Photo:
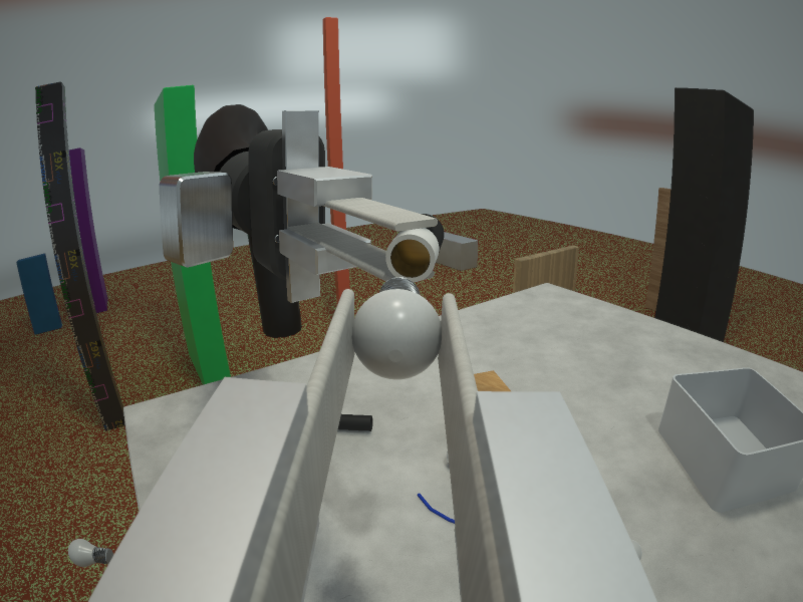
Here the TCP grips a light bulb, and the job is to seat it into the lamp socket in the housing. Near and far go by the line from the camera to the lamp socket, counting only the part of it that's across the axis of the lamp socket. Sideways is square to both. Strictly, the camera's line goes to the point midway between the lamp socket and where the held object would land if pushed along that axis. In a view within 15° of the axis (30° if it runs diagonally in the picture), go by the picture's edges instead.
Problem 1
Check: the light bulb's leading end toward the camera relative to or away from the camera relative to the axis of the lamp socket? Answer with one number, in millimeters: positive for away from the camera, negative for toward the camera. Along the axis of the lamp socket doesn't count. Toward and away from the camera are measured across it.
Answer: 5

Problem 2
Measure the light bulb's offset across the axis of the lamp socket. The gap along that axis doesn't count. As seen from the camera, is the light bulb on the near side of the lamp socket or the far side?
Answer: far

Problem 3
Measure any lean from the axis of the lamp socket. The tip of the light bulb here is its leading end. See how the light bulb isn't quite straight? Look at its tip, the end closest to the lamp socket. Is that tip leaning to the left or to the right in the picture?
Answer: Left

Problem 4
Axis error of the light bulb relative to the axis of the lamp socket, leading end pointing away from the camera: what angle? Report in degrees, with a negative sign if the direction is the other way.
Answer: 4

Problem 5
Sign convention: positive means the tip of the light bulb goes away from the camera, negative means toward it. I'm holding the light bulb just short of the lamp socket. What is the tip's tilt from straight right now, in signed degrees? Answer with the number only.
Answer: 4
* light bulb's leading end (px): (399, 295)
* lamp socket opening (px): (410, 258)
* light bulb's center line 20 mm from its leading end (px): (397, 320)
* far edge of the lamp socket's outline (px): (401, 275)
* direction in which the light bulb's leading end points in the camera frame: [0.02, -0.37, 0.93]
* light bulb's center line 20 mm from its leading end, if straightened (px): (387, 320)
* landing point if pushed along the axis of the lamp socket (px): (410, 272)
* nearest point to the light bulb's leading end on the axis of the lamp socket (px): (398, 280)
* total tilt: 9 deg
